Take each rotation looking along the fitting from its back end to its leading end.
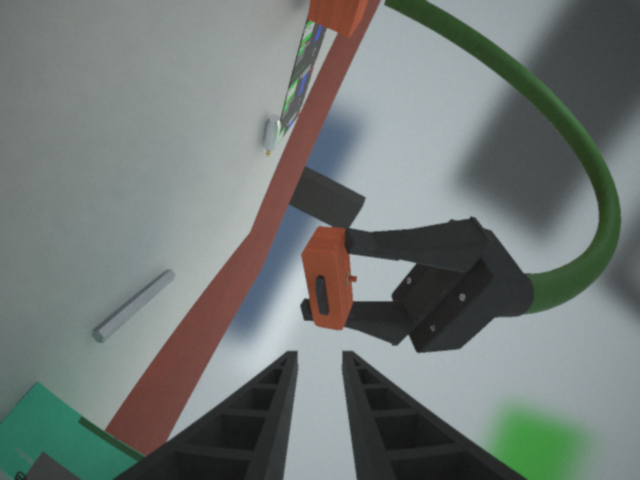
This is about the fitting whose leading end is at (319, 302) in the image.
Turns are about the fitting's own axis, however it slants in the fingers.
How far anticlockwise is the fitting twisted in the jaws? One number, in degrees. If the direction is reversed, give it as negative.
-30
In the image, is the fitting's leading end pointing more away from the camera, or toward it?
Toward
